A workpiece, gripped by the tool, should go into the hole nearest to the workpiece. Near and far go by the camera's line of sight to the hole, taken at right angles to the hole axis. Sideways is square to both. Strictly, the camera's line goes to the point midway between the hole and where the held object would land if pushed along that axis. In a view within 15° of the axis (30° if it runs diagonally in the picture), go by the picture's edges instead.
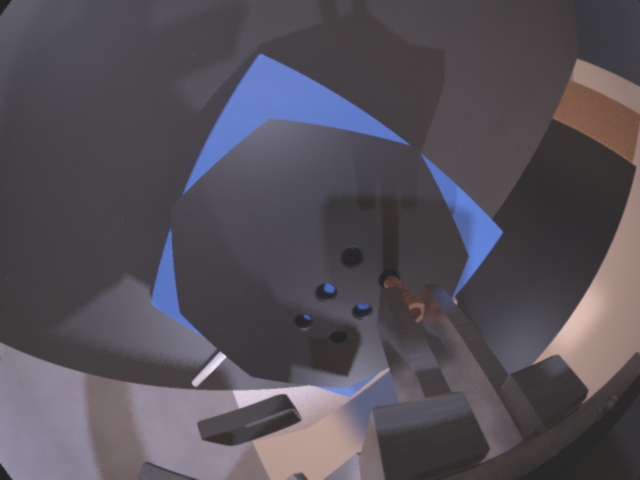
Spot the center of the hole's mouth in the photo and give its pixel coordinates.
(389, 279)
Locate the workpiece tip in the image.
(390, 282)
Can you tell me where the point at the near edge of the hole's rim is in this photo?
(385, 272)
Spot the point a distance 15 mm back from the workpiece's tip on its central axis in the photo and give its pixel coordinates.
(406, 302)
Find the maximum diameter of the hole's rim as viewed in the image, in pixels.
19
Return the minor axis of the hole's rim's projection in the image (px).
16
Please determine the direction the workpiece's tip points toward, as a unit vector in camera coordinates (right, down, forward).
[-0.11, -0.30, 0.95]
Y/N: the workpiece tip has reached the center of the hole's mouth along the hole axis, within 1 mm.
Yes
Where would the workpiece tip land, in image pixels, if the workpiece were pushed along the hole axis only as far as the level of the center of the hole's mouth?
(390, 281)
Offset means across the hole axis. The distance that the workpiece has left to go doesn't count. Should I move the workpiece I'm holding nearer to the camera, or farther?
I should move it nearer.
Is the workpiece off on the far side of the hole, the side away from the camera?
Yes
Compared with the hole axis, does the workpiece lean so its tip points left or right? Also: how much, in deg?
6 degrees left
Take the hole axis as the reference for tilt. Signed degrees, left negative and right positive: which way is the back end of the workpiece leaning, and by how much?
+6°
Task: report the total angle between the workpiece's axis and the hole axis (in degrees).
6
